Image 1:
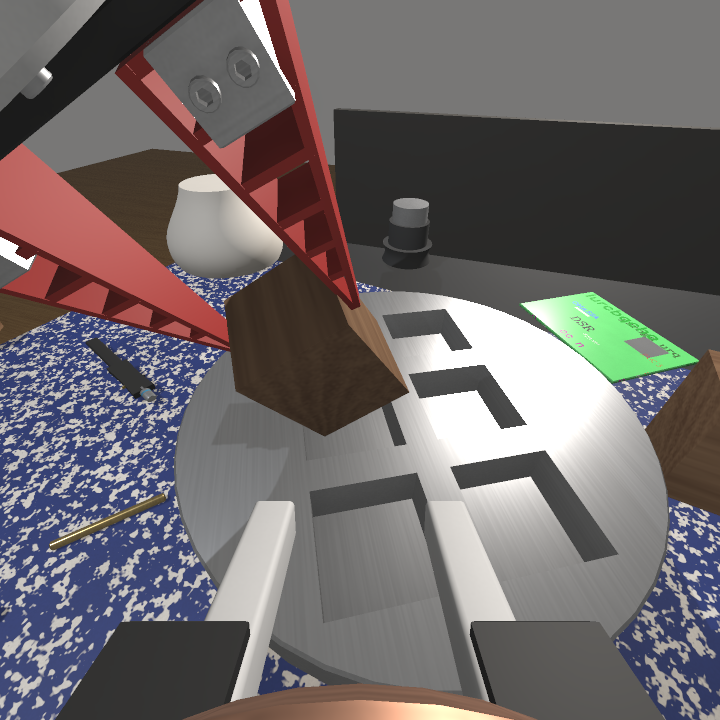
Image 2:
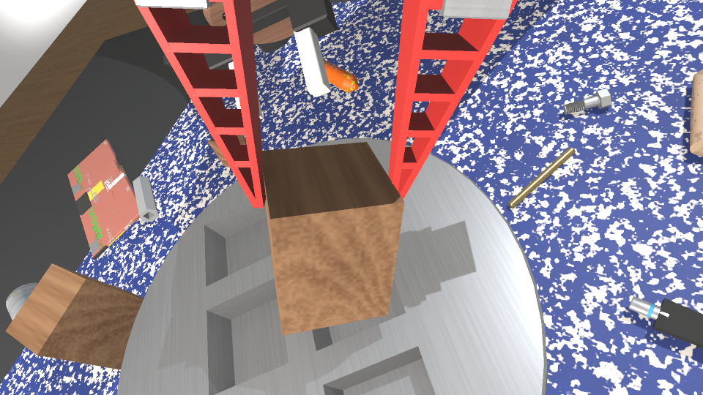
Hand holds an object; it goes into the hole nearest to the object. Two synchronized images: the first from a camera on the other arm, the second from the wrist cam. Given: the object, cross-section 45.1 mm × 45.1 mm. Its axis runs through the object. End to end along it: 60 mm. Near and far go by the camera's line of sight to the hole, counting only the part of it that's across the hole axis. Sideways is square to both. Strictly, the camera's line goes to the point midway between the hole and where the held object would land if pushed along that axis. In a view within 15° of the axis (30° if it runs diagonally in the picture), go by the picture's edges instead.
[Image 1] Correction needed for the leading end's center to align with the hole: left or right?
left

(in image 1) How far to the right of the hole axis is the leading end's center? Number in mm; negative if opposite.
2

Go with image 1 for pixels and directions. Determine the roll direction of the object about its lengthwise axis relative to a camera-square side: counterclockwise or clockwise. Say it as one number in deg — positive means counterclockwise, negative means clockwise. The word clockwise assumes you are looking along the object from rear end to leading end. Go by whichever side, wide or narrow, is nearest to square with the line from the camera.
-24

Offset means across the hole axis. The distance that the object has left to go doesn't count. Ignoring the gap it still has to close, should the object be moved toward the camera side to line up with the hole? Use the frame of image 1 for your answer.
Yes

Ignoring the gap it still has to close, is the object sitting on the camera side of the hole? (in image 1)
No

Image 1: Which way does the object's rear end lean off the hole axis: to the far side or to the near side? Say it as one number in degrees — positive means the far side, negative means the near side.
-22

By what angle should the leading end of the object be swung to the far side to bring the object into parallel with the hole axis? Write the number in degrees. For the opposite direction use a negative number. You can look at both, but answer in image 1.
-22

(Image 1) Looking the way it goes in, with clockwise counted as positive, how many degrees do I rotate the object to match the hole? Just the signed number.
+3

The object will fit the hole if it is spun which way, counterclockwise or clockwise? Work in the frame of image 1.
clockwise

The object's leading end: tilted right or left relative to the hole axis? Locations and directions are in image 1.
right

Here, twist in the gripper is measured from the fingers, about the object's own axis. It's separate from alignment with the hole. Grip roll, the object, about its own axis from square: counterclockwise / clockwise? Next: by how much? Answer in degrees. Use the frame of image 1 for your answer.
counterclockwise, 12°
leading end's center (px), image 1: (352, 375)
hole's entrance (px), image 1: (348, 414)
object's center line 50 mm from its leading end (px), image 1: (294, 325)
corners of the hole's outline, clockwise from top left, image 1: (298, 388), (382, 377), (406, 444), (306, 460)
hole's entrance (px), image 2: (347, 287)
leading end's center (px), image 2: (325, 284)
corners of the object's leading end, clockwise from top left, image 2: (271, 258), (359, 245), (387, 315), (282, 335)
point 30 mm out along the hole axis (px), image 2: (320, 266)
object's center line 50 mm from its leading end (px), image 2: (326, 196)
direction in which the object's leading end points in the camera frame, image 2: [-0.04, 0.81, 0.58]
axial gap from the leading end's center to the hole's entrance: 22 mm
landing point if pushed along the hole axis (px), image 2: (345, 298)
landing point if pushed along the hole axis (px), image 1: (352, 406)
